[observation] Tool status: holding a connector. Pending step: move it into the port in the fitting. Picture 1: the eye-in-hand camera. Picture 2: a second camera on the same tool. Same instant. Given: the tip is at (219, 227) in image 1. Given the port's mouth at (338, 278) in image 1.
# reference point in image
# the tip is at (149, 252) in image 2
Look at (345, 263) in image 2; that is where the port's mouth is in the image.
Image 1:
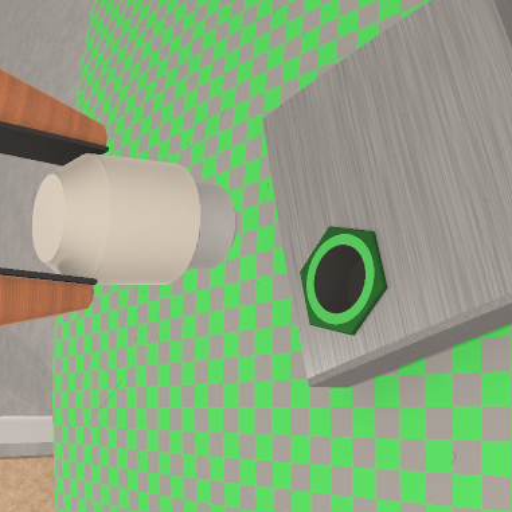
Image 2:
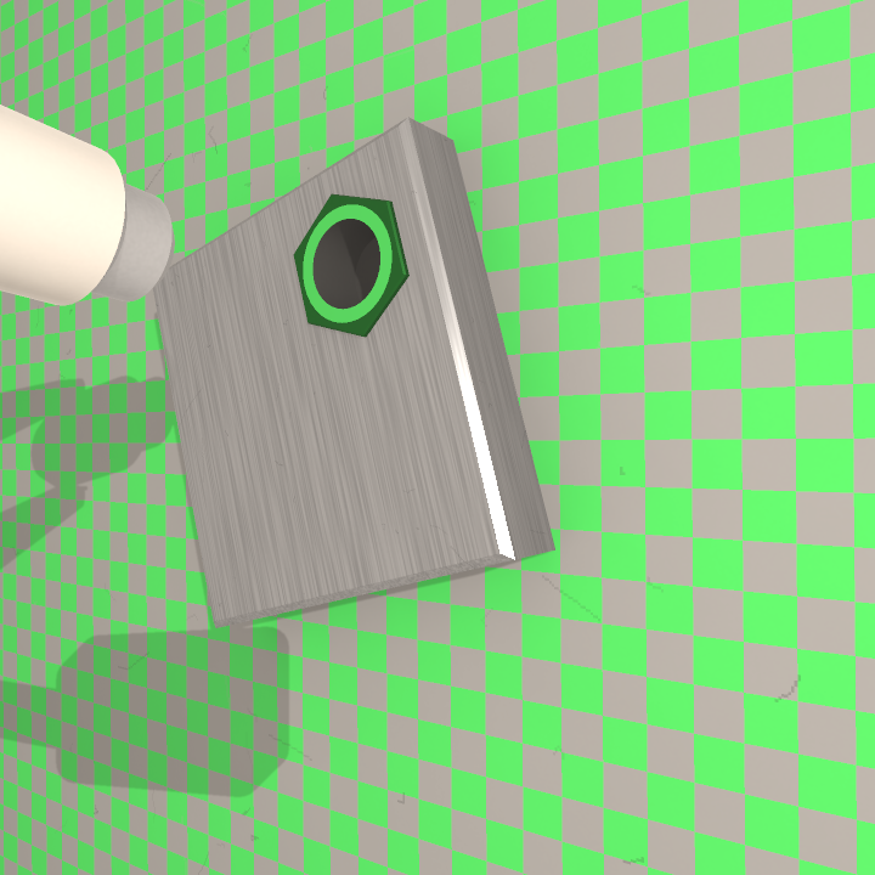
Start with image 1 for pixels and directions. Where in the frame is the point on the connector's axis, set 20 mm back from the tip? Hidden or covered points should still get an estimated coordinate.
(141, 222)

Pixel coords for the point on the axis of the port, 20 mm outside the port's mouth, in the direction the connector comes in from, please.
(284, 268)

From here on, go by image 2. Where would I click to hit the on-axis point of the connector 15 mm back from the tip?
(68, 224)

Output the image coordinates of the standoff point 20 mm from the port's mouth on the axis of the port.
(275, 246)

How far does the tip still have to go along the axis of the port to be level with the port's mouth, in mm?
44.5 mm

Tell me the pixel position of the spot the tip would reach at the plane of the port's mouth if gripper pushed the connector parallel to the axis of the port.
(328, 290)

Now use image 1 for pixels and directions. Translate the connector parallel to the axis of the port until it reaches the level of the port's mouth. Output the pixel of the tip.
(352, 258)

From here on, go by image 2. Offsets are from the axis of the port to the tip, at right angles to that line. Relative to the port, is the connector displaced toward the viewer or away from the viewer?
Away from the viewer

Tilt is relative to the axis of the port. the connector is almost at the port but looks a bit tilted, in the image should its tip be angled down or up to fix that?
its tip should be angled up.
